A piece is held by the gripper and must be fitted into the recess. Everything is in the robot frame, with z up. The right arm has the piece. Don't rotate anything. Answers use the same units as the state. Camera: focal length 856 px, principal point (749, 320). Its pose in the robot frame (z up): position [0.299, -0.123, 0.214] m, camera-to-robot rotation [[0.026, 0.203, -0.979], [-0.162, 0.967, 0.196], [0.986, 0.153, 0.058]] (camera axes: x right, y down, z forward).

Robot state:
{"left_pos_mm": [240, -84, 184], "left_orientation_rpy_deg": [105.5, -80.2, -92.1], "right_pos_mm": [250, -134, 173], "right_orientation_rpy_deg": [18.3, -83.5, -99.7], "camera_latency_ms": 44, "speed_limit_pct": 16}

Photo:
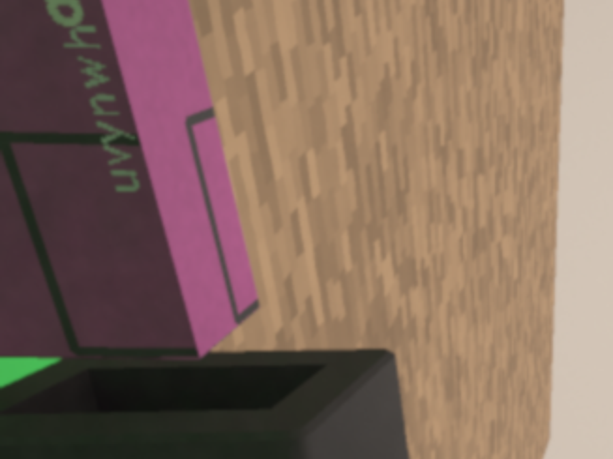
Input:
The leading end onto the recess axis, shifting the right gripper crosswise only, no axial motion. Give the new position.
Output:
[249, -135, 176]

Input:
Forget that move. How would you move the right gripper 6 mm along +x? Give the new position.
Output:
[256, -134, 173]
